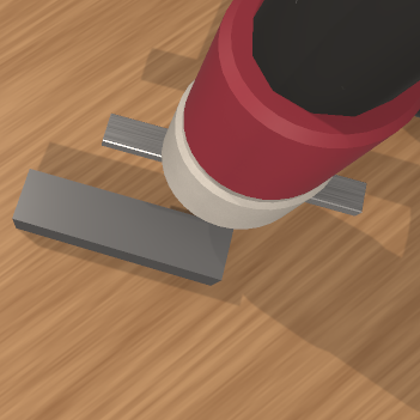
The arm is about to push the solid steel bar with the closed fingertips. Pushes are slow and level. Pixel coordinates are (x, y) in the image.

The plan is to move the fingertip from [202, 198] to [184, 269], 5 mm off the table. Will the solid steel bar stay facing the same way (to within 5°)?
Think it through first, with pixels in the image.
In the image, it goes mostly down.
The center of mass is at [120, 227].
The push's line passes right of the center of mass.
Pushing down, right of the center of mass, turns it clockwise.
Answer: No.
